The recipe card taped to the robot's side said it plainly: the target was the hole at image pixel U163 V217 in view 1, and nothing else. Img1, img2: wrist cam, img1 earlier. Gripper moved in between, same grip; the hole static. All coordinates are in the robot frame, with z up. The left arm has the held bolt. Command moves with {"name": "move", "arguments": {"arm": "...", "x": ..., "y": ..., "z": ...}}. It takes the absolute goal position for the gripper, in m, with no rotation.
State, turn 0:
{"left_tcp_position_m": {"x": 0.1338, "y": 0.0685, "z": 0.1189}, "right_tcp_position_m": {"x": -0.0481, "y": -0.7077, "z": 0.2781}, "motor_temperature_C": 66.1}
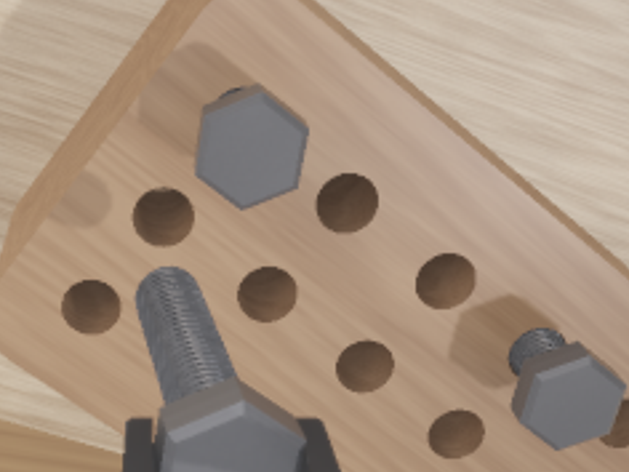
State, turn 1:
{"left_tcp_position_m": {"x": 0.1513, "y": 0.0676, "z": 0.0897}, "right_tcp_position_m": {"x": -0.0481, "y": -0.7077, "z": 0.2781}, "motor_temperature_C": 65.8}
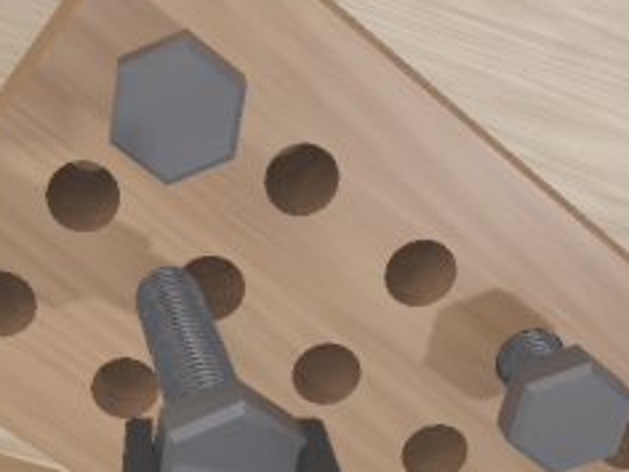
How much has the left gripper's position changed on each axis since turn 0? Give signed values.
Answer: {"x": 0.0175, "y": -0.0009, "z": -0.0292}
